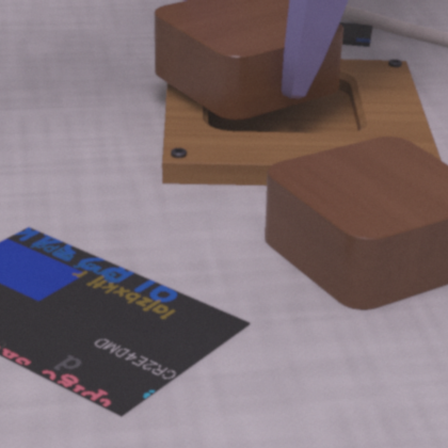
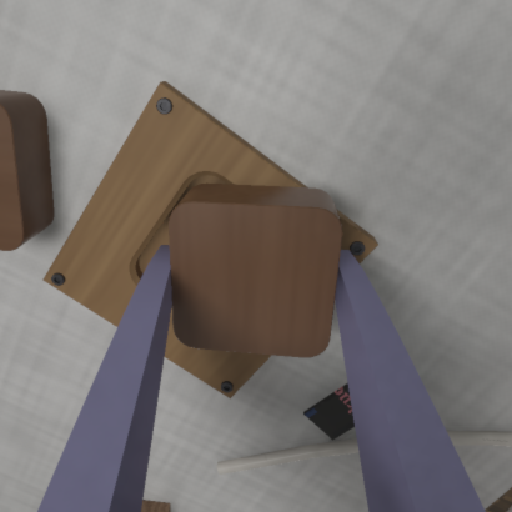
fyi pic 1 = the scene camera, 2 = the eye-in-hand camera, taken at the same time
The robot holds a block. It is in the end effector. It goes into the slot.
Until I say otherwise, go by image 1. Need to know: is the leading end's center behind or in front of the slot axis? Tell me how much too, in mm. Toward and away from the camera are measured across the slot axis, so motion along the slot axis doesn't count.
7 mm behind

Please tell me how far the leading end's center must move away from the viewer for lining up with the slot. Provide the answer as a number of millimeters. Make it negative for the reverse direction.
-7

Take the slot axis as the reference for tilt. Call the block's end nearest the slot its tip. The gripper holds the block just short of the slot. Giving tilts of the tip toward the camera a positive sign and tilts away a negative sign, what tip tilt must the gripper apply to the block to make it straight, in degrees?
+1.6°

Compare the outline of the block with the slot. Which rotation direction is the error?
Counterclockwise

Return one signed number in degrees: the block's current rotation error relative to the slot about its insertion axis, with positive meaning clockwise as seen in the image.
-34.7

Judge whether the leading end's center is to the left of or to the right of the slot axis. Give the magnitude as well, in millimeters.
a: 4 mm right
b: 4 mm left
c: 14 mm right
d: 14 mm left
d
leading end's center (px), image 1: x=246, y=79
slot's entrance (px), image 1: x=282, y=98
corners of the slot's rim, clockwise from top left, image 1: x=208, y=68, x=349, y=72, x=363, y=132, x=208, y=128
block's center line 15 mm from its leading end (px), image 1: x=247, y=42
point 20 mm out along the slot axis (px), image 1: x=285, y=47
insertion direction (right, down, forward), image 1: [-0.06, 0.85, 0.52]
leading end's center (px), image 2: x=256, y=255
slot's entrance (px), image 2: x=220, y=264
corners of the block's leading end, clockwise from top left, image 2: x=184, y=181, x=337, y=188, x=322, y=323, x=187, y=312
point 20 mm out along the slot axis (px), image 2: x=213, y=288
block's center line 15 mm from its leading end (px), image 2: x=253, y=272
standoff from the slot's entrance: 4 mm
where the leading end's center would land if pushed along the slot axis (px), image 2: x=257, y=251
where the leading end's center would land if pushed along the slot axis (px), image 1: x=246, y=89
